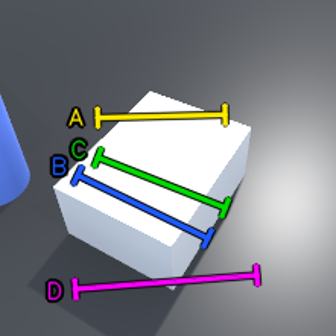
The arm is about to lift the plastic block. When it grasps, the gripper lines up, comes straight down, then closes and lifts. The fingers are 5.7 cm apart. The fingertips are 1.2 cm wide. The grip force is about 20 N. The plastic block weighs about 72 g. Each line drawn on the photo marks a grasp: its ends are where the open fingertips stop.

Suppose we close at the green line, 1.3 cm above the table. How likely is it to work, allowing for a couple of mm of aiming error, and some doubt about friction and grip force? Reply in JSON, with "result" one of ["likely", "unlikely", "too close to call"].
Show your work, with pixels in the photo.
Open fingertips: (97, 157) and (225, 207)
Way in: clear.
The fingers overlap it by 1.5 cm from their tips.
Width at the pads: 4.7 cm
Once gripped, the pads press on it head-on.
Weight: about 72 g
Center of mass: (160, 180), 0.1 cm horizontally from the middle of where it's gripped
The pads can hold that.
Answer: {"result": "likely"}
